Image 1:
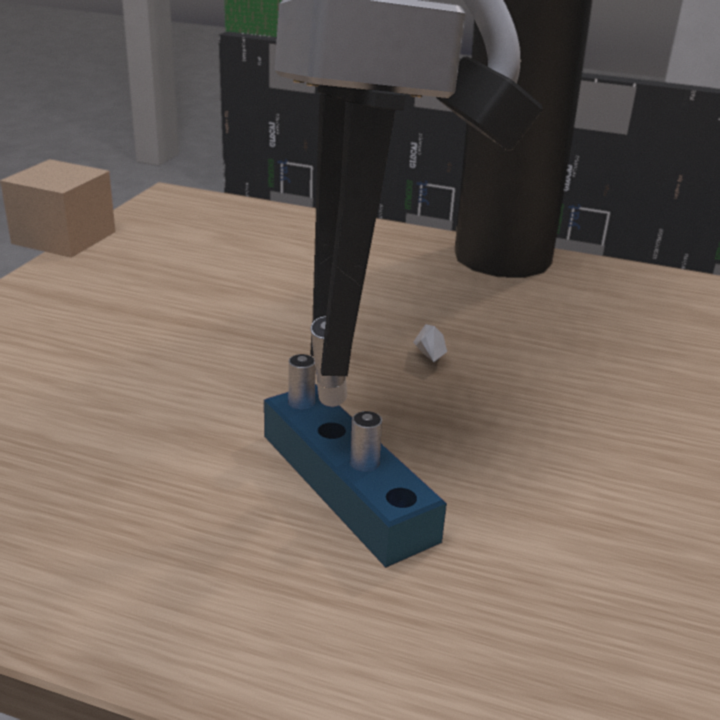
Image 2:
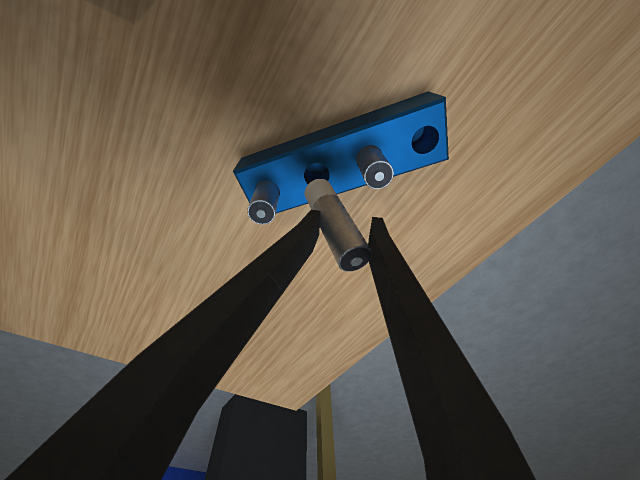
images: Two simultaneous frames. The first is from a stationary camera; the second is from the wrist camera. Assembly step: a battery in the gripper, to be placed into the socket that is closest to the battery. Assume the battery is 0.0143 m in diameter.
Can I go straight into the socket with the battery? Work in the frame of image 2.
Not yet. Tilt the battery's back end 15 degrees left and 11 degrees towards the camera, pivoting on its tip. Then guide it straight in.

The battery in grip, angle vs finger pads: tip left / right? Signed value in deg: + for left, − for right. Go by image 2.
+27
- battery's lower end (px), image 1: (333, 395)
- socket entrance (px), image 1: (331, 430)
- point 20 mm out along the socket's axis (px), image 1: (332, 398)
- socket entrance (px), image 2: (316, 175)
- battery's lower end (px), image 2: (317, 190)
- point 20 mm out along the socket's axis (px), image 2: (317, 190)
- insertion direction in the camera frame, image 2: [-0.03, -0.58, 0.81]
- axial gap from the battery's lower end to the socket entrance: 21 mm
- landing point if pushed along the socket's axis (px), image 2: (316, 175)
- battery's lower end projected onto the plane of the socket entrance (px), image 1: (332, 430)

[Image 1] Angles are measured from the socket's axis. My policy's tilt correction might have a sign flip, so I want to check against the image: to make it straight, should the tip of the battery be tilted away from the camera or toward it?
The tip should be tilted toward the camera.

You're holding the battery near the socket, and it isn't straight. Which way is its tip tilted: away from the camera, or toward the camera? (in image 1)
away

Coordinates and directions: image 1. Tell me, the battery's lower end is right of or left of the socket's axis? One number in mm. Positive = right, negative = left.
0
